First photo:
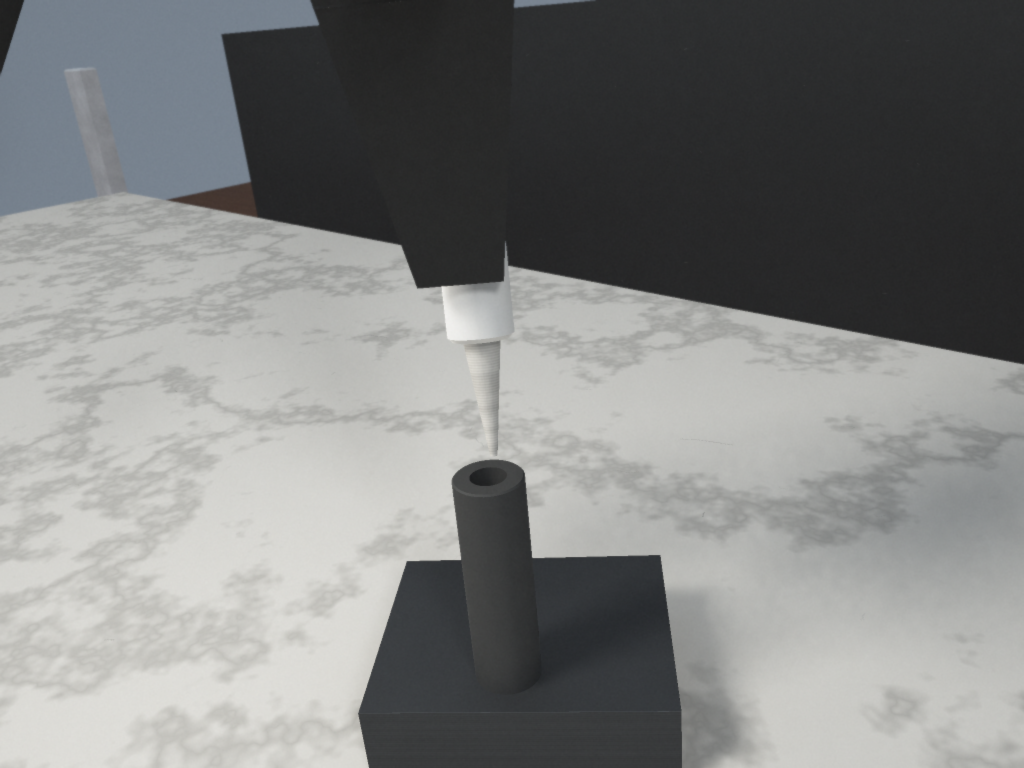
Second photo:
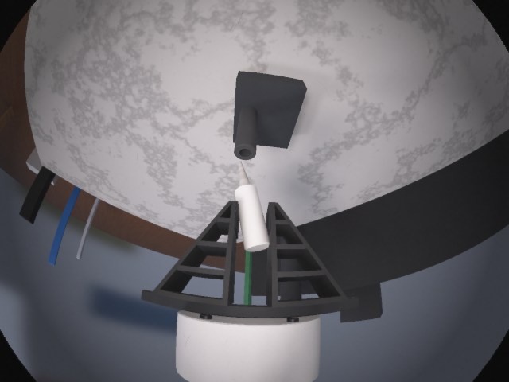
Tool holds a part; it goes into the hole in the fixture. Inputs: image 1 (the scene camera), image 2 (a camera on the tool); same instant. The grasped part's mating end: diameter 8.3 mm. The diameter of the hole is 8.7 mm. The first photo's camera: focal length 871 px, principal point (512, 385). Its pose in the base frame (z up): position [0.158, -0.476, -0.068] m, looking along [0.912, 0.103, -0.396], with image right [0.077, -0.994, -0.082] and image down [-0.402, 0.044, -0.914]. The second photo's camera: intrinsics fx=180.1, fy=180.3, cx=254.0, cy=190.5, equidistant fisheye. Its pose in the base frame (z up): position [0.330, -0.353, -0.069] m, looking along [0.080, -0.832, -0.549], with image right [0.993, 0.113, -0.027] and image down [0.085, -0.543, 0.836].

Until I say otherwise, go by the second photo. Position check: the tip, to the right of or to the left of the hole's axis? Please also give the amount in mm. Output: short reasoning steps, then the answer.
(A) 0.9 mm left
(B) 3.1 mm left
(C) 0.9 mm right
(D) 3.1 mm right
Tip at (240, 161), hole at (245, 152)
Gap along the axis ≈ 7.0 mm
Pushed straight in, it lands at (240, 154)
Its miss has a component of 4.0 px left
Scale that way ≈ 1.31 px/mm
Offset = 4.0 / 1.31 = 3.1 mm
So: B
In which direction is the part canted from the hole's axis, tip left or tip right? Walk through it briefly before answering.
Tip at (240, 161)
50 mm back along its center line: (252, 223)
If it were straight, that would be at (234, 224)
The difference has a component of 18.4 px right
At about 1.7 px/mm, that's 18.4 / 1.7 = 10.8 mm
Its tail end leans asin(10.8 / 50) = 12° that way, so its tip points left
So: left
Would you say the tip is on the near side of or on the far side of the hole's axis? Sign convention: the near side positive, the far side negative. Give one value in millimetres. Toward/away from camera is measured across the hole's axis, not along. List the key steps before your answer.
The second photo: tip at (240, 161), hole at (245, 152)
The first photo: tip at (493, 455), hole at (488, 476)
Let g be the gap along the axis, d the offset away from the second photo's camera, and s the offset to the right in the second photo
s ≈ -3.0 mm
In the second photo it looks 6.5 mm out along the axis: 0.7 g + 0.71 d + 0.01 s = 6.5
In the first photo it looks 1.8 mm across the axis (right is positive): 0.99 d + 0.16 s = 1.8
Solving: g = 7.0 mm, d = 2.3 mm
So: -2.3
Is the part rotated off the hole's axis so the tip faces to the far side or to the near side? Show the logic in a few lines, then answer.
Tip at (240, 161)
50 mm back along its center line: (252, 223)
If it were straight, that would be at (234, 224)
The difference has a component of 1.2 px to the near side
At about 0.66 px/mm, that's 1.2 / 0.66 = 1.8 mm
Its tail end leans asin(1.8 / 50) = 2° that way, so its tip points to the far side
So: far side
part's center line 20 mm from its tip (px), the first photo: (484, 367)
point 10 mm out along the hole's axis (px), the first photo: (483, 437)
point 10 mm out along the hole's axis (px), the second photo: (244, 162)
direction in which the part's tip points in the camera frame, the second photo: [-0.19, -0.81, 0.55]
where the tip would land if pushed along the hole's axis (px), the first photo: (496, 482)
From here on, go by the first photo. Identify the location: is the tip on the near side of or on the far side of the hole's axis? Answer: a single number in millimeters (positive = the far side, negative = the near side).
-3.4
